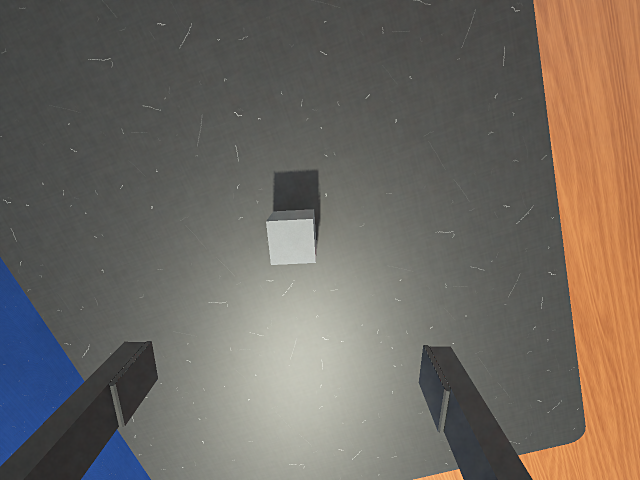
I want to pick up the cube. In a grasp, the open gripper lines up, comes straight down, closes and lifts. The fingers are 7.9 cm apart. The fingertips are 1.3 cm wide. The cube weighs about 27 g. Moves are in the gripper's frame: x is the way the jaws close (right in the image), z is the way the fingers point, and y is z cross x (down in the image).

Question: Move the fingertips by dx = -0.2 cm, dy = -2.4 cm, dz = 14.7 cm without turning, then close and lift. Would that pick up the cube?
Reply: No
